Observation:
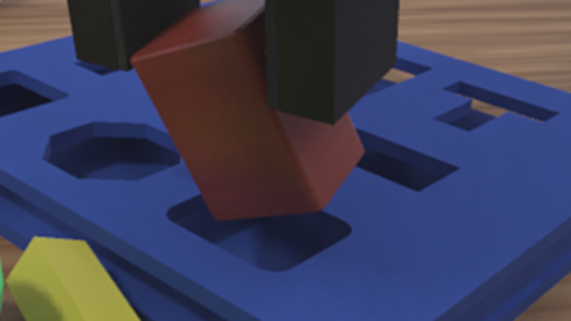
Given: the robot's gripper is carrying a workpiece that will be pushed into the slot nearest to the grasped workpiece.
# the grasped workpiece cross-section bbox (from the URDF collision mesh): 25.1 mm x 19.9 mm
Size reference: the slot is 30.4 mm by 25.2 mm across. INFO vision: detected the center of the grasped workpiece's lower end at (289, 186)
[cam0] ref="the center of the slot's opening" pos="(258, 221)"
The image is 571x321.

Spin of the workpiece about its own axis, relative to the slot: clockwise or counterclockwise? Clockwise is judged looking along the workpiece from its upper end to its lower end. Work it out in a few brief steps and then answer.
Across its lower end, its midline runs from (239, 192) to (344, 180)
Matched to the slot, that would run from (245, 186) to (338, 187)
So it's rolled about 11° counterclockwise
Final answer: counterclockwise
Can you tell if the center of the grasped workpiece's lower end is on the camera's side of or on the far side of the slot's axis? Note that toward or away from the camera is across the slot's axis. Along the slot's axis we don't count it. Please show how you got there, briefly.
Lower end at (289, 186), slot at (258, 221)
Gap along the axis ≈ 9.0 mm
Pushed straight in, it lands at (285, 228)
Its miss has a component of 5.6 px towards the camera
Scale that way ≈ 2.6 px/mm
Offset = 5.6 / 2.6 = 2.2 mm
Final answer: camera's side
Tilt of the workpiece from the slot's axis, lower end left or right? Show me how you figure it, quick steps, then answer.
Lower end at (289, 186)
30 mm back along its center line: (219, 43)
If it were straight, that would be at (303, 29)
The difference has a component of 82.9 px left
At about 5.87 px/mm, that's 82.9 / 5.87 = 14.1 mm
Its upper end leans asin(14.1 / 30) = 28° that way, so its lower end points right
Final answer: right
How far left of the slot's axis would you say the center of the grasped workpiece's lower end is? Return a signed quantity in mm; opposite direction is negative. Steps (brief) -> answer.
Lower end at (289, 186), slot at (258, 221)
Gap along the axis ≈ 9.0 mm
Pushed straight in, it lands at (285, 228)
Its miss has a component of 27.7 px right
Scale that way ≈ 5.25 px/mm
Offset = 27.7 / 5.25 = 5.3 mm
Final answer: -5.3
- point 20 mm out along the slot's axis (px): (265, 125)
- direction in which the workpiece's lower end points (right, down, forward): [0.42, 0.81, 0.40]
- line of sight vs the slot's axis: 61°
